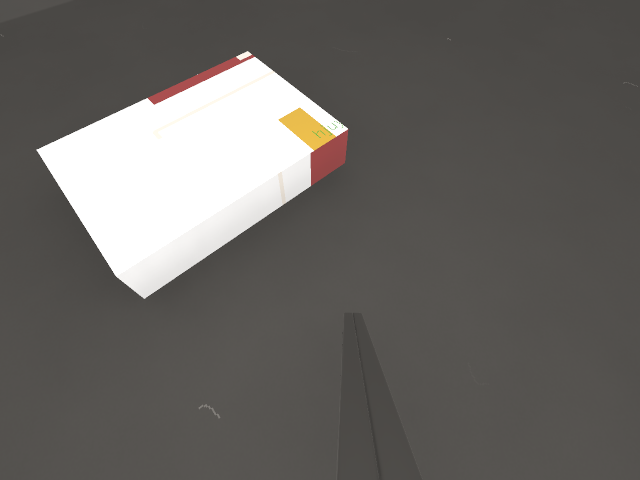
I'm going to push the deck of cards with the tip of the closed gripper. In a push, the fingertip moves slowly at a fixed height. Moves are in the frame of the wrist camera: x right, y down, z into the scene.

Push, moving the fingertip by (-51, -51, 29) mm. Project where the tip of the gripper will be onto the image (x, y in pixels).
(218, 172)

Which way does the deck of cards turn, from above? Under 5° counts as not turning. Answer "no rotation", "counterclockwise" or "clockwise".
no rotation
